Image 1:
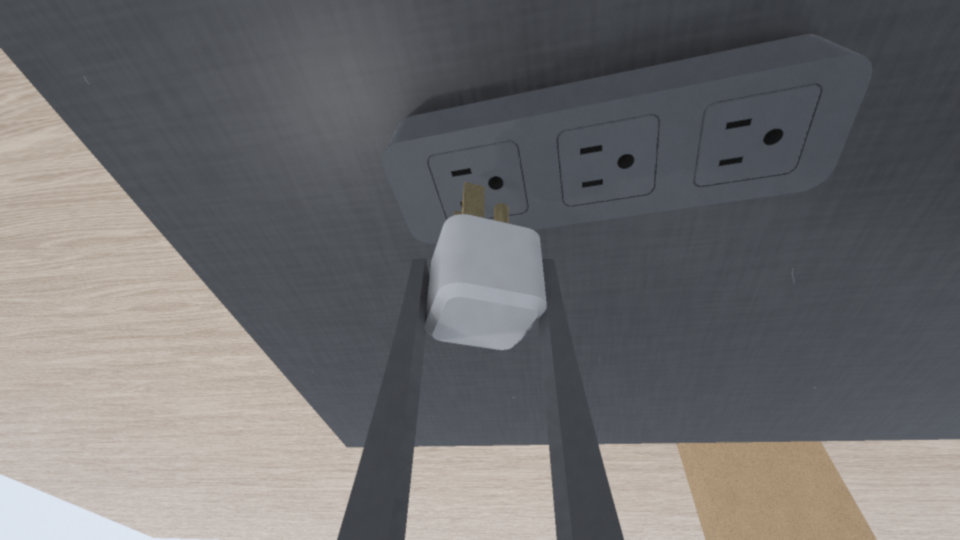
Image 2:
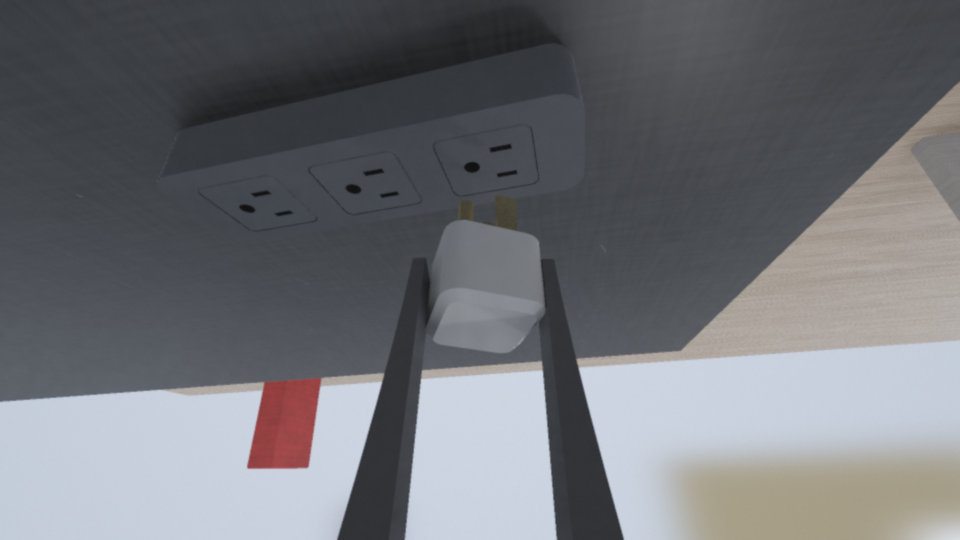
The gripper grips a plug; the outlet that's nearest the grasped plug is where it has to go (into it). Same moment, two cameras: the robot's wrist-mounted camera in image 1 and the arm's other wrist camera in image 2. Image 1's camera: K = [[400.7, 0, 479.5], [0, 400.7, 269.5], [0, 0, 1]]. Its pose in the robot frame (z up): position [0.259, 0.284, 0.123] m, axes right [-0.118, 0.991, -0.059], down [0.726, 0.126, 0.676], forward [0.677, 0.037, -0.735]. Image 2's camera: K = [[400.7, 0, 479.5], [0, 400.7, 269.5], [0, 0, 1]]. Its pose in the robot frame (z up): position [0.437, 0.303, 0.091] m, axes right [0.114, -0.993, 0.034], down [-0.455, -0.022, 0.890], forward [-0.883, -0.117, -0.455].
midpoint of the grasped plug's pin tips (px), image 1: (483, 203)
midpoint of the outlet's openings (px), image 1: (479, 185)
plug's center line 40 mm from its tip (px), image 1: (482, 309)
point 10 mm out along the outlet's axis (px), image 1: (477, 201)
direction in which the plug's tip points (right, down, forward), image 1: [0.01, -0.80, 0.60]
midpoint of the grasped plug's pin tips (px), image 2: (483, 208)
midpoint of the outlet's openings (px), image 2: (489, 164)
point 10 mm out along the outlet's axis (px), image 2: (490, 187)
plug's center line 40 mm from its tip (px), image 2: (482, 313)
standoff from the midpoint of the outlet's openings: 16 mm
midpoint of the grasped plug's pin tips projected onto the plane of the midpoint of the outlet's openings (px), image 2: (482, 170)
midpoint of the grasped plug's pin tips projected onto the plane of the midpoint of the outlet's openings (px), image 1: (486, 178)
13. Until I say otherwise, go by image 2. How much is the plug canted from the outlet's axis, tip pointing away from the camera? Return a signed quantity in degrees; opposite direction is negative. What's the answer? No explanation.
+10
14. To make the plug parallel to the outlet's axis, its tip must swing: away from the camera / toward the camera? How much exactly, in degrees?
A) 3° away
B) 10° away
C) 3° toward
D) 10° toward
D
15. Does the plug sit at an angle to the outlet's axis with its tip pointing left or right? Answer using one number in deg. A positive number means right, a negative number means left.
+2
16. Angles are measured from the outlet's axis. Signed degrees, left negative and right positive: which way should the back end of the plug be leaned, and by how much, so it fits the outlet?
+2°
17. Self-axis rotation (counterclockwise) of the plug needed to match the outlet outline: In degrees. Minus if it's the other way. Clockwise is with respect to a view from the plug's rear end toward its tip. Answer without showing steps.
+30
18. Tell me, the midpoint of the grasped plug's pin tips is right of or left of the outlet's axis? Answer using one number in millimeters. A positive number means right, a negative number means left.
-2
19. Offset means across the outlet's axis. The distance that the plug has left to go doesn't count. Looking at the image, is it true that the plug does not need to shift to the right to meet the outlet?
No
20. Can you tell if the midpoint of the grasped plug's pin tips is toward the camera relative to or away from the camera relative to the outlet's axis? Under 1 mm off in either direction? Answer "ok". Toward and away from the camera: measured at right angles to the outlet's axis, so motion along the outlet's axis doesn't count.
away
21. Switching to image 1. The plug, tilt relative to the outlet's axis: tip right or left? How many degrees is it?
left, 3°
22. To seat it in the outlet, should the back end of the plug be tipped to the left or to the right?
left
